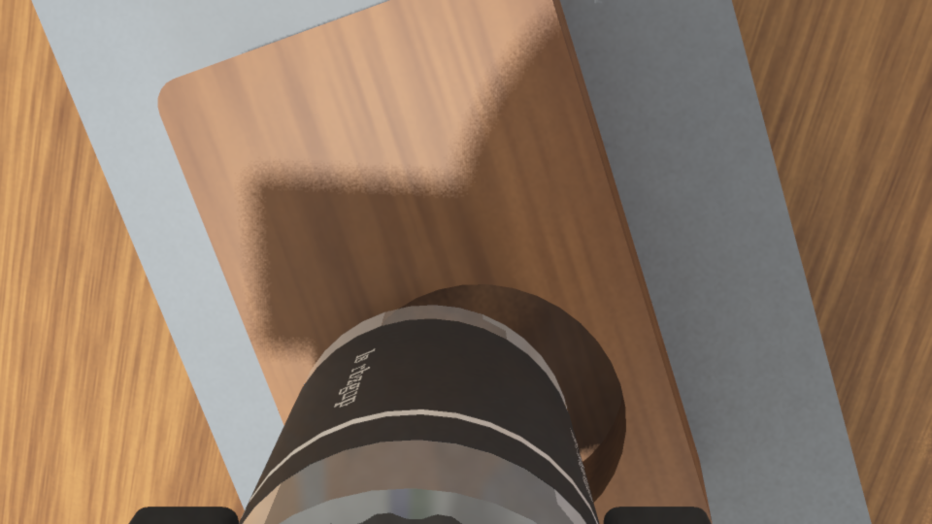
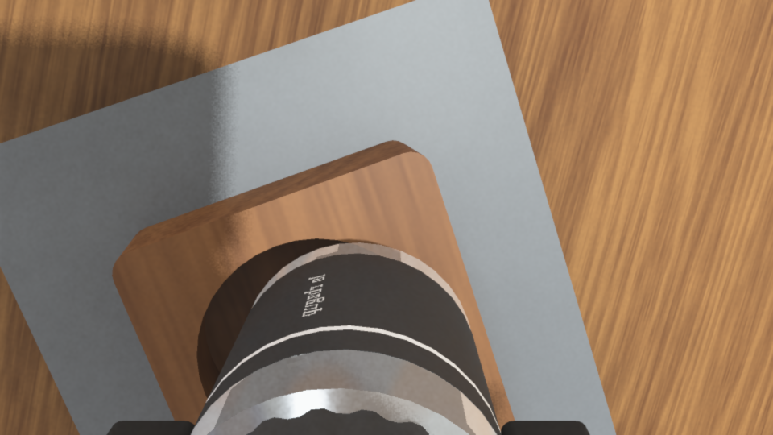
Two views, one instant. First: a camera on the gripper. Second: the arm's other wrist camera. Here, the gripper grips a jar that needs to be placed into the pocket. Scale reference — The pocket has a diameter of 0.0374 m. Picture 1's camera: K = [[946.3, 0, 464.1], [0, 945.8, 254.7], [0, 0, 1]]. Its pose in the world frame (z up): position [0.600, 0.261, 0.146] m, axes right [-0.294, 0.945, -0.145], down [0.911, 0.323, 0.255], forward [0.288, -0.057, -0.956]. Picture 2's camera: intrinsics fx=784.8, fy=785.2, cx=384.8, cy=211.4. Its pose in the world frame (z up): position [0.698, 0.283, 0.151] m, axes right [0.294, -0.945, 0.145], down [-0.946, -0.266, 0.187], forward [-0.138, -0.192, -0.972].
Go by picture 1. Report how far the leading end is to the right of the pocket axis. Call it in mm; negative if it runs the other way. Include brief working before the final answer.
Leading end at [432, 431], pocket at [483, 418]
Gap along the axis ≈ 2.5 mm
Pushed straight in, it lands at [435, 423]
Its miss has a component of 44.0 px to the left
Scale that way ≈ 7.49 px/mm
Offset = 44.0 / 7.49 = 5.9 mm
=> -5.9
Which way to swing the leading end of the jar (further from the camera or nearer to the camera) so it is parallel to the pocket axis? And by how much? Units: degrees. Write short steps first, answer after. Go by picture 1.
Leading end at [432, 431]
20 mm back along its center line: [426, 504]
If it were straight, that would be at [400, 509]
The difference has a component of 12.3 px nearer to the camera
At about 7.89 px/mm, that's 12.3 / 7.89 = 1.6 mm
Its tail end leans asin(1.6 / 20) = 5° that way, so its leading end points further from the camera
=> nearer, 5°
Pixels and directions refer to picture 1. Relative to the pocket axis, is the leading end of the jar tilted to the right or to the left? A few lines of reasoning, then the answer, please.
Leading end at [432, 431]
20 mm back along its center line: [426, 504]
If it were straight, that would be at [400, 509]
The difference has a component of 22.8 px to the right
At about 8.98 px/mm, that's 22.8 / 8.98 = 2.5 mm
Its tail end leans asin(2.5 / 20) = 7° that way, so its leading end points to the left
=> left
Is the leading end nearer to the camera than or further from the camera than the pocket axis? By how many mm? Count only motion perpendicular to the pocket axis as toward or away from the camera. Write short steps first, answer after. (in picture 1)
Picture 1: leading end at [432, 431], pocket at [483, 418]
Picture 2: leading end at [358, 348], pocket at [316, 352]
Let g be the gap along the axis, d the offset away from picture 1's camera, and s the offset to the right in picture 1
s ≈ -5.9 mm
In picture 1 it looks 3.6 mm out along the axis: 0.43 g + 0.9 d + 0.05 s = 3.6
In picture 2 it looks 0.7 mm out along the axis: 0.36 g - 0.84 d - 0.41 s = 0.7
Solving: g = 2.5 mm, d = 3.1 mm
=> further, 3.1 mm
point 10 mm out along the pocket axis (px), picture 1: [473, 452]
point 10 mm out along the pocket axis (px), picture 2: [320, 376]
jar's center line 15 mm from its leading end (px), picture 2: [354, 390]
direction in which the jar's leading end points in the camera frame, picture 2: [0.00, -0.22, 0.97]
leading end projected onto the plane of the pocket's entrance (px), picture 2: [356, 343]
